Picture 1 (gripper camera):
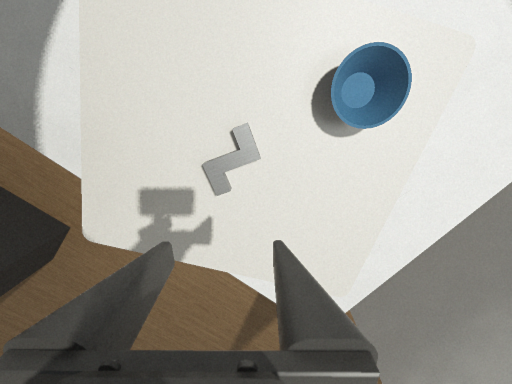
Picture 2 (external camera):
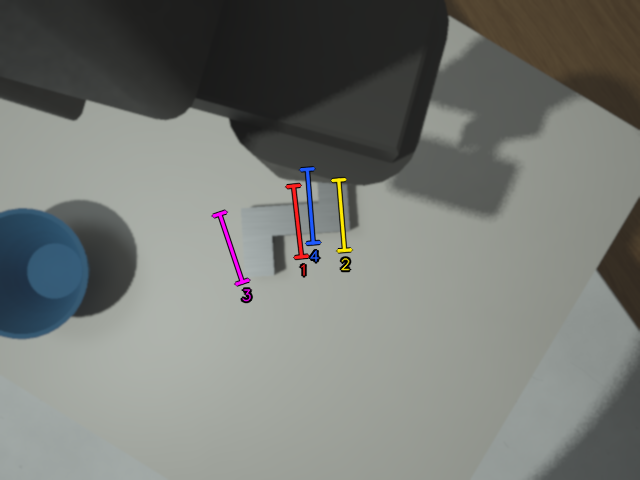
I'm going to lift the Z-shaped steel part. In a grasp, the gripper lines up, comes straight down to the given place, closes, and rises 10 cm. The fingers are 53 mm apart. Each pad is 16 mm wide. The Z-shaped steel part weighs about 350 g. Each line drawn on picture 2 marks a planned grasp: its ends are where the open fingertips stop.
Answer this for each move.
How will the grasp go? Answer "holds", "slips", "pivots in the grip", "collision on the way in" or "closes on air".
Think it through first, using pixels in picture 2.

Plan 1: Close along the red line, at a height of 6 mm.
Open fingertips: [293, 186] and [301, 256]
Way in: clear.
The fingers overlap it by 9 mm from their tips.
Width at the pads: 21 mm
Once gripped, the pads press on it head-on.
Weight: about 350 g
Center of mass: [295, 220], 1 mm horizontally from the middle of where it's gripped
The pads can hold that.
Answer: holds
